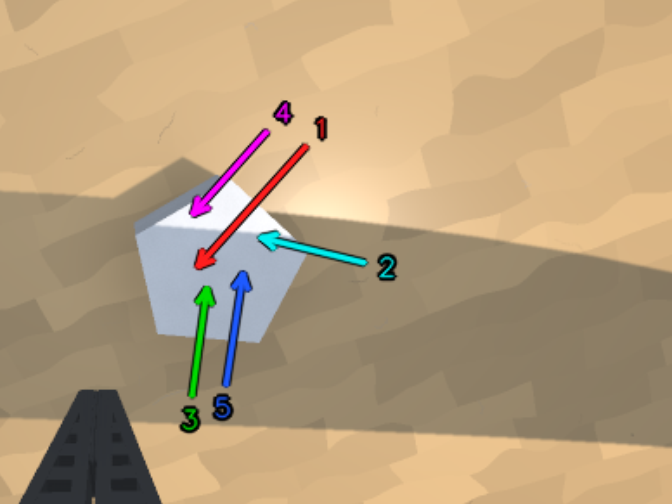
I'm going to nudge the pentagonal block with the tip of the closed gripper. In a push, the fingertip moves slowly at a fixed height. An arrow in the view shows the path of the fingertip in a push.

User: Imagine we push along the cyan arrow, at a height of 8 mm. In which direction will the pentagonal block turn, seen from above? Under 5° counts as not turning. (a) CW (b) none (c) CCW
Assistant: c
